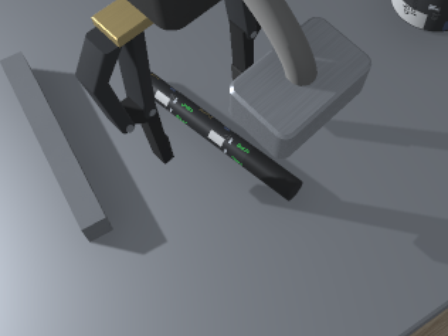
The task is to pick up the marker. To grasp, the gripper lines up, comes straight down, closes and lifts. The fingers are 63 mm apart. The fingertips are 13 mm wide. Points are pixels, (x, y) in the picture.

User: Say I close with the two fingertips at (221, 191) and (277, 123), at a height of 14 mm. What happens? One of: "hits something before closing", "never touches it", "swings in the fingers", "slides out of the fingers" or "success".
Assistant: slides out of the fingers
